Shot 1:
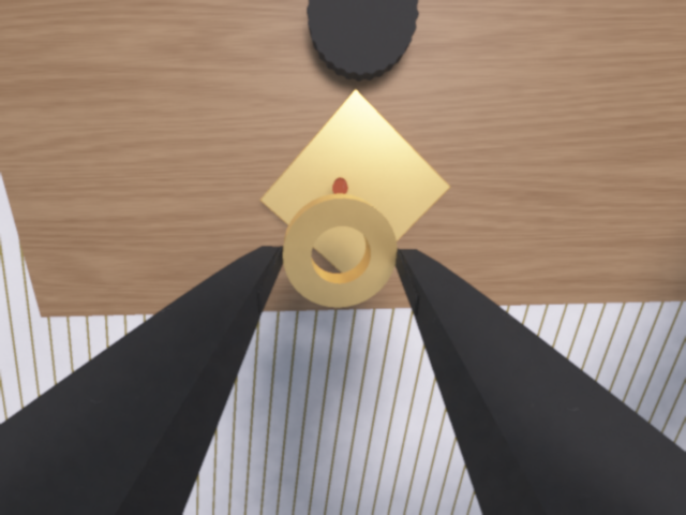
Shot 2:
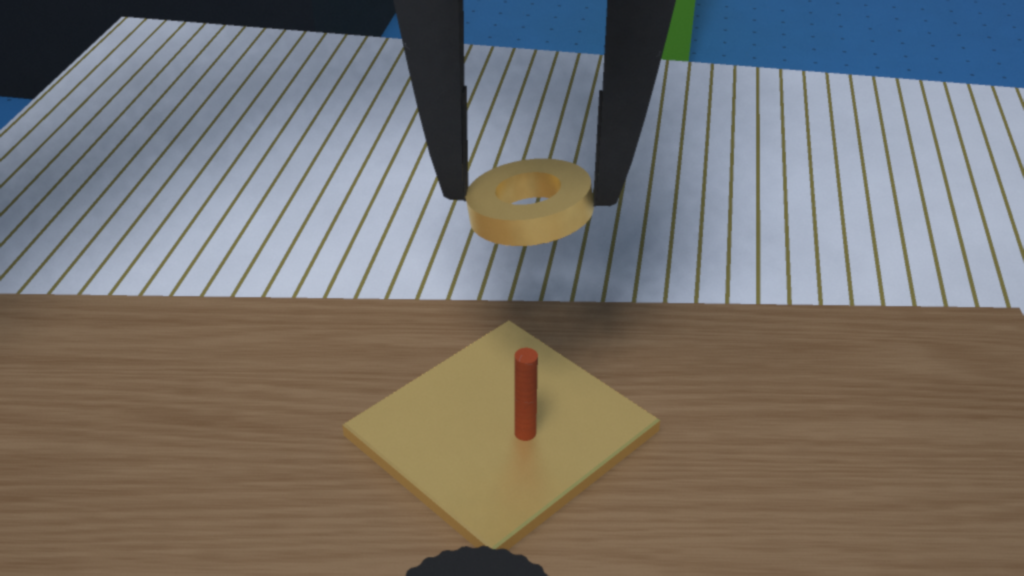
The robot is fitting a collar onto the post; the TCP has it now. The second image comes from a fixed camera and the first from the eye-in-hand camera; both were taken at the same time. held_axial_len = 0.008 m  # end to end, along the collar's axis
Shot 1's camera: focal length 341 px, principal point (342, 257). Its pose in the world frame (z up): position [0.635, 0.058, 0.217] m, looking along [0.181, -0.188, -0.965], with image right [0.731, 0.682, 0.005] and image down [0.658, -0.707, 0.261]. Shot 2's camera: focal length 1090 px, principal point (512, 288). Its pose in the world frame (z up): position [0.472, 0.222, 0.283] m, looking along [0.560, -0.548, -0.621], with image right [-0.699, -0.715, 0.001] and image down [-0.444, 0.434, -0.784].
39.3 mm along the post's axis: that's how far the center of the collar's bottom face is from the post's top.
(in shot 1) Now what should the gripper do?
Tilt the collar's tail end 8 degrees left and 5 degrees up in the image, pivoting on its leading end. Shift the collar 1.69 cm up in the image. Then slide it straight on.
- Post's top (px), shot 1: (340, 188)
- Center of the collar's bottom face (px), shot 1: (337, 247)
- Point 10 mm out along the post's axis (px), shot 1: (340, 189)
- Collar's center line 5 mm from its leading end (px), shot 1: (339, 252)
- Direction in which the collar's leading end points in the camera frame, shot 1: [-0.14, -0.33, 0.93]
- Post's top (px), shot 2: (526, 355)
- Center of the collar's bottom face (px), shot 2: (531, 213)
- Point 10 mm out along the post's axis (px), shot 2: (526, 329)
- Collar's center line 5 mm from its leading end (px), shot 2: (529, 198)
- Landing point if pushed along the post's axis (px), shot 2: (530, 318)
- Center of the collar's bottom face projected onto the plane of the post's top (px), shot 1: (338, 226)

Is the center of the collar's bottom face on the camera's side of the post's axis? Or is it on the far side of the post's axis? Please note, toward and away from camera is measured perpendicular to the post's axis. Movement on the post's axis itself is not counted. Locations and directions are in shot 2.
Far side
